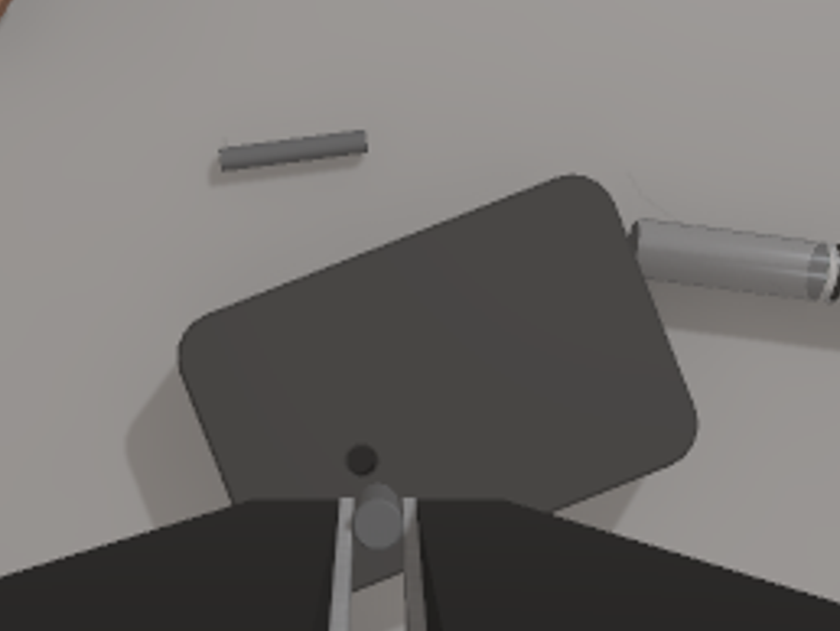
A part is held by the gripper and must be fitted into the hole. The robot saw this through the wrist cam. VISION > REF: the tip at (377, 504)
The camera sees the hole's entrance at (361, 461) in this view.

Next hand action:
It's lined up and straight, so guide it straight in.
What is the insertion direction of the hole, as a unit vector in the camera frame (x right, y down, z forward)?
[-0.03, 0.01, 1.00]
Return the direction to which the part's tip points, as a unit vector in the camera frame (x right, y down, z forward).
[0.00, 0.02, 1.00]
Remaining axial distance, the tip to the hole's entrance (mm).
Unclear from nearly end-on: about 73 to 96 mm. A look from the side would help.
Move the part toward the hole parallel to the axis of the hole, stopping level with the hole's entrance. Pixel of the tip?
(361, 461)
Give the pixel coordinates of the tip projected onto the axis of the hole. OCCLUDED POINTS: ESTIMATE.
(377, 503)
